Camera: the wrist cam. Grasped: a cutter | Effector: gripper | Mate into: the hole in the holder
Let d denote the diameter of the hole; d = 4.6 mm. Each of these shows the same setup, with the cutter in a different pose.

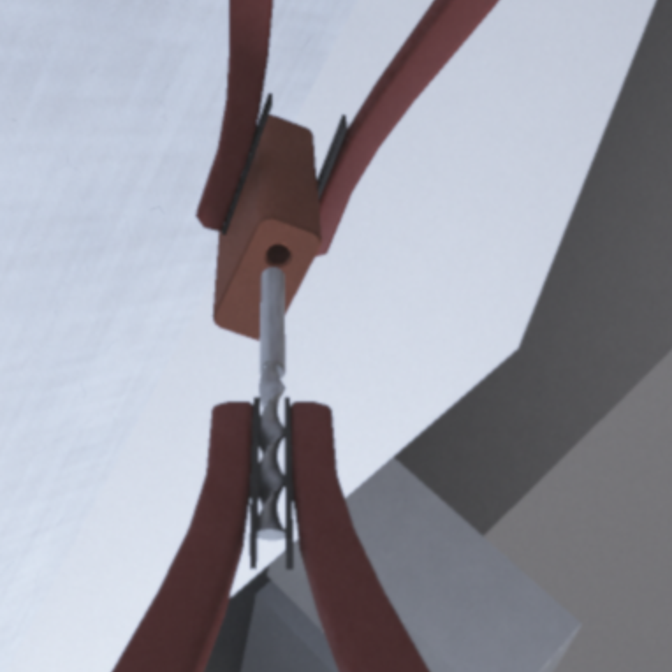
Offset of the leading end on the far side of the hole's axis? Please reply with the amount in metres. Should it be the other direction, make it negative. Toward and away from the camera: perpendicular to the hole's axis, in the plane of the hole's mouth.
-0.002
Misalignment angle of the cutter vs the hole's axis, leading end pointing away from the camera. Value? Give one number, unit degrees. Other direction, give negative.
1.2
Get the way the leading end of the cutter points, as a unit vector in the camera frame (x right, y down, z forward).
[0.01, -0.43, 0.90]

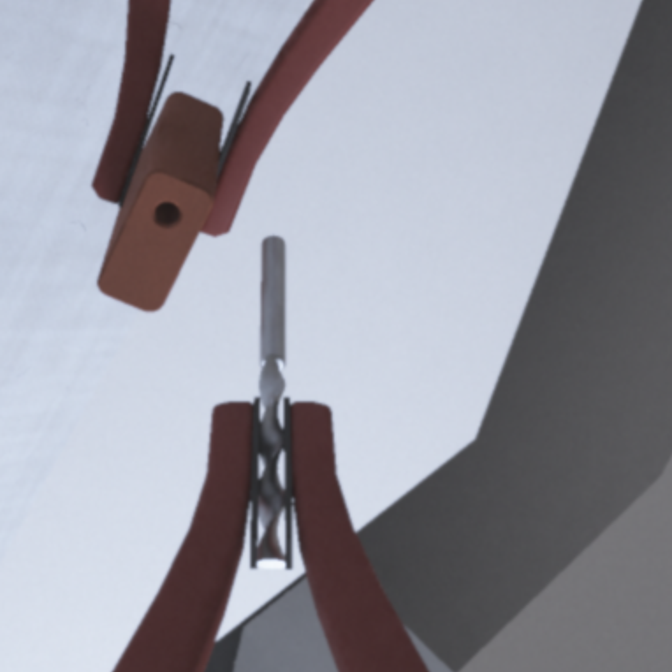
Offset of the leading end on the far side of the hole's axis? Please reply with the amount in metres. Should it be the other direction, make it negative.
0.002
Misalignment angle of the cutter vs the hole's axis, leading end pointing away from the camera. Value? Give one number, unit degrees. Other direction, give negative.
-16.0
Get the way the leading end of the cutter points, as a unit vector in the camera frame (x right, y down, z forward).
[0.01, -0.60, 0.80]

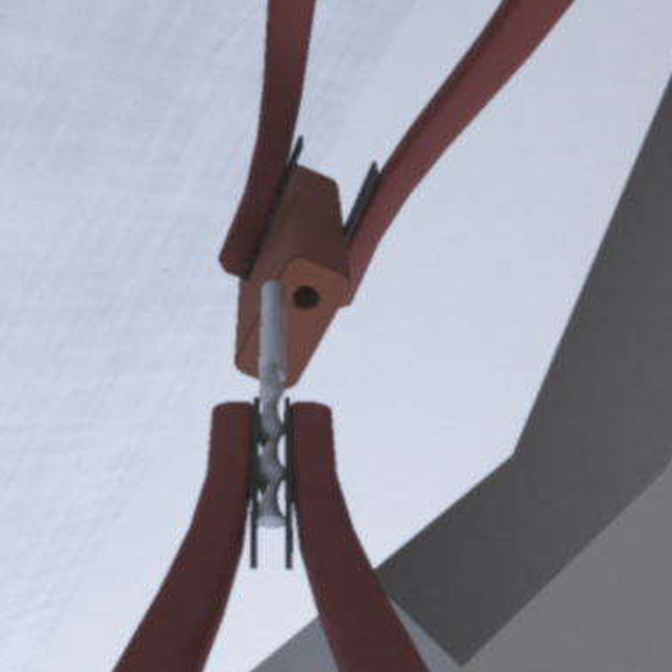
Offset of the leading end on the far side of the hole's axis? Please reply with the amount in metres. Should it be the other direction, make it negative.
-0.003
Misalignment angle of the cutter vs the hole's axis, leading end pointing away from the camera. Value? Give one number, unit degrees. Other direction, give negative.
0.0
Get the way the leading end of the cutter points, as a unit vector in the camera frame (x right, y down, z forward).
[0.01, -0.36, 0.93]

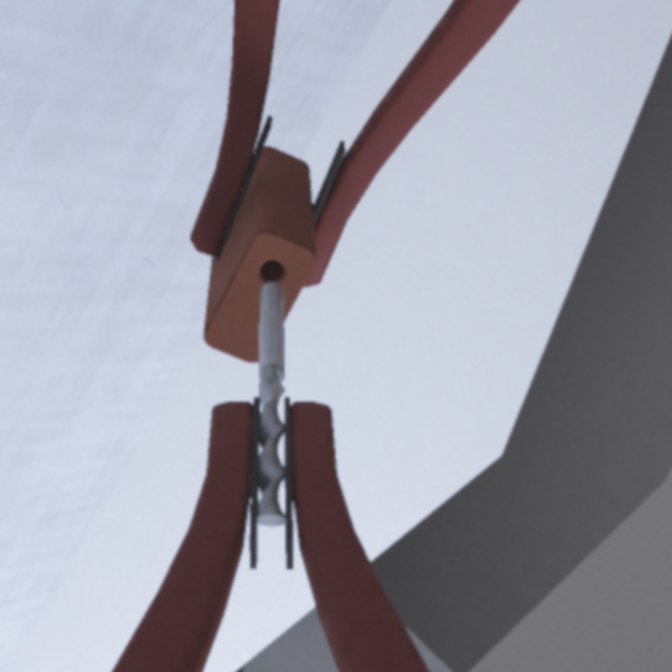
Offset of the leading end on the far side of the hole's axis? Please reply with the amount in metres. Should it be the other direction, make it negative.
0.000
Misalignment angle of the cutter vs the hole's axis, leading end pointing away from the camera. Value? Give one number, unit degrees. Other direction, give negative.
0.0
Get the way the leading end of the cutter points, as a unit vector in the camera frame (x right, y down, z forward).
[0.01, -0.35, 0.94]

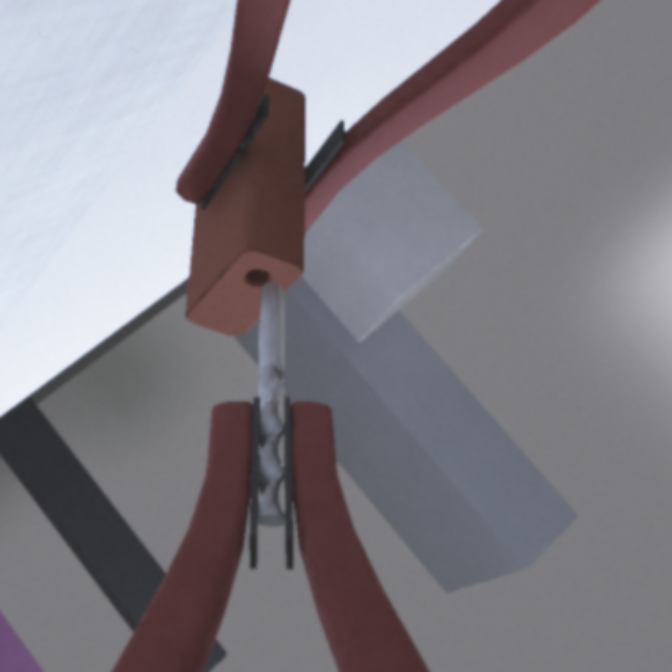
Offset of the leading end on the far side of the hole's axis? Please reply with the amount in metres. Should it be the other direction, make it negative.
-0.002
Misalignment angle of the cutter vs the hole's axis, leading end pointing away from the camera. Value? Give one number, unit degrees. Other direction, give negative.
26.7
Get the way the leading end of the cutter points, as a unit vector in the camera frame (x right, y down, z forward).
[0.01, -0.35, 0.94]

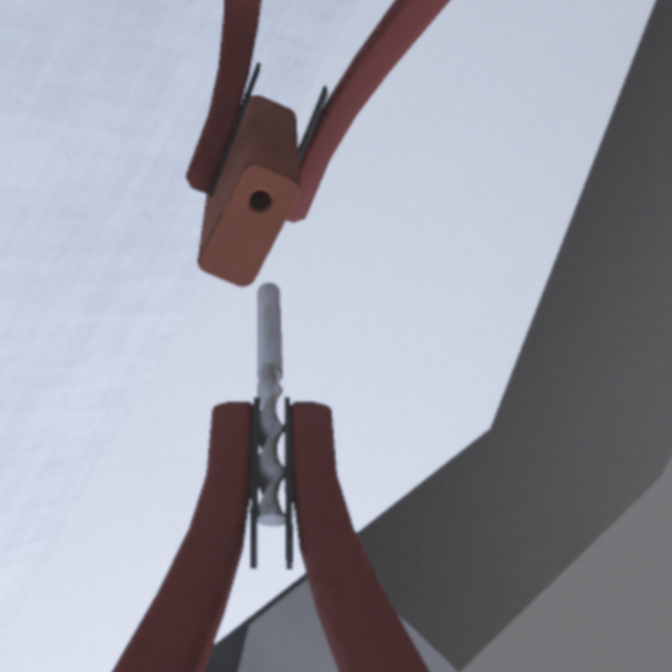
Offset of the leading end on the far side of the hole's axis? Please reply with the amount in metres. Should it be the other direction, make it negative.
0.004
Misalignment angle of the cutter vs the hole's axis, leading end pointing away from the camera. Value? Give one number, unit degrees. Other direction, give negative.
0.0
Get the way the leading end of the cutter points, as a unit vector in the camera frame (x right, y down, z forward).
[-0.01, -0.35, 0.94]

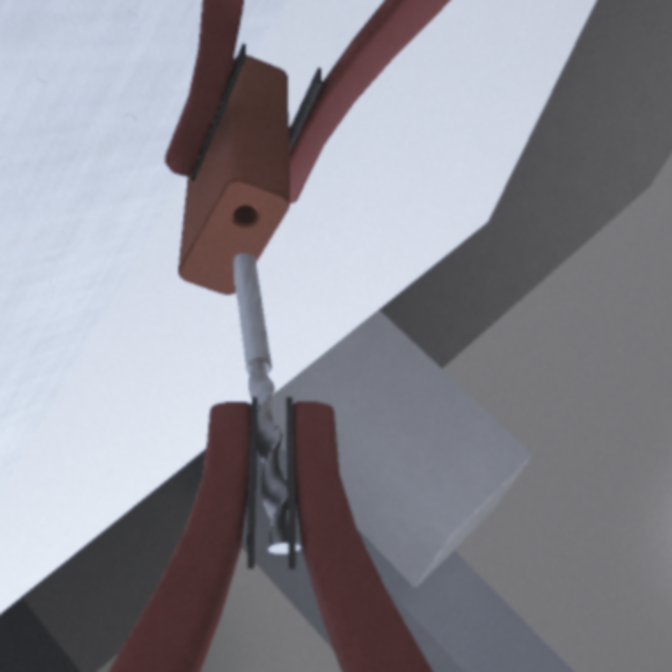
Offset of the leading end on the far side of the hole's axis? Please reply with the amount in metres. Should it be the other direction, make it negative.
0.001
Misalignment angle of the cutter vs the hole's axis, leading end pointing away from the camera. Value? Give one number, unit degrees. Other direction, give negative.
4.5
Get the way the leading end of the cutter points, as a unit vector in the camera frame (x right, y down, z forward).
[-0.10, -0.51, 0.86]

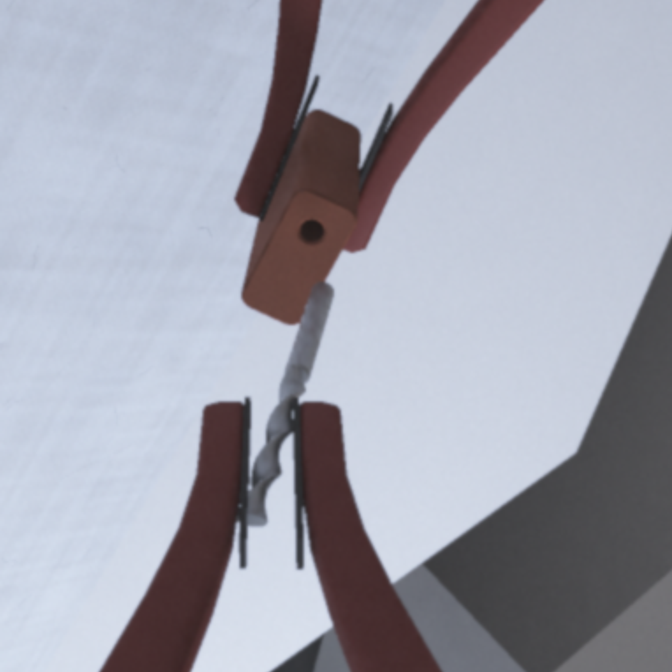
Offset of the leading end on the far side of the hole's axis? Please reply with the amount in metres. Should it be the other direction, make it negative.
0.008
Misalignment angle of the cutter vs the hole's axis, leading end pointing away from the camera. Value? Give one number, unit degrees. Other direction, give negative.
-0.9
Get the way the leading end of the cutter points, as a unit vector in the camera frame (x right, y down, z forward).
[0.19, -0.36, 0.91]
